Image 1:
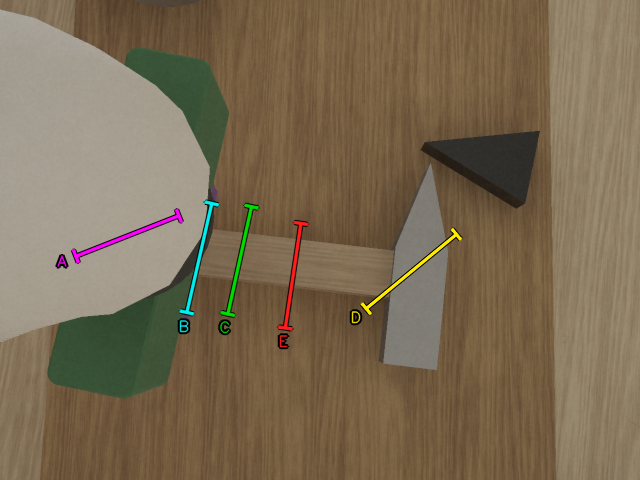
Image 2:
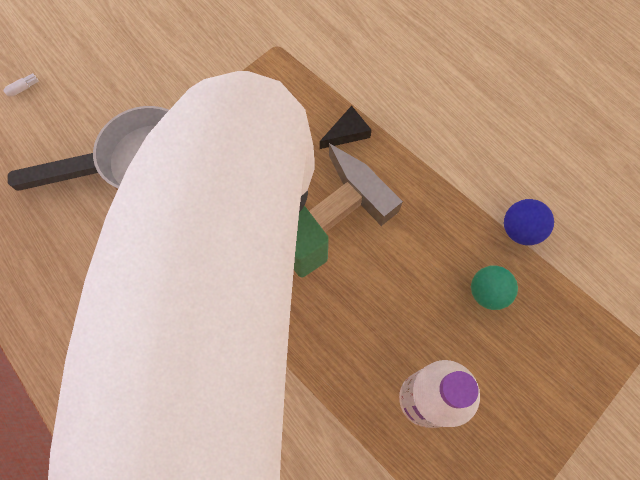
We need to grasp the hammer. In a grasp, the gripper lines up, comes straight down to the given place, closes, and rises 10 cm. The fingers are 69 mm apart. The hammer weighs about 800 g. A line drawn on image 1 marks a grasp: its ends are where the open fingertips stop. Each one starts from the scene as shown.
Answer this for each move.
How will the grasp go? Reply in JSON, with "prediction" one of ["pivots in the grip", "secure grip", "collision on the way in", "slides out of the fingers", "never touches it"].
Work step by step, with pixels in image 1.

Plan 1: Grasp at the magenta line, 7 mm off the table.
Open fingertips: (75, 256) and (178, 215)
Way in: clear.
The fingers overlap it by 17 mm from their tips.
They meet a corner or a slope.
That's too steep for friction to hold.
Answer: {"prediction": "slides out of the fingers"}

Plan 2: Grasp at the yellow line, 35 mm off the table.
Open fingertips: (366, 308) and (456, 234)
Way in: clear.
Between the pads: nothing. They close 3 mm short of it.
Answer: {"prediction": "never touches it"}
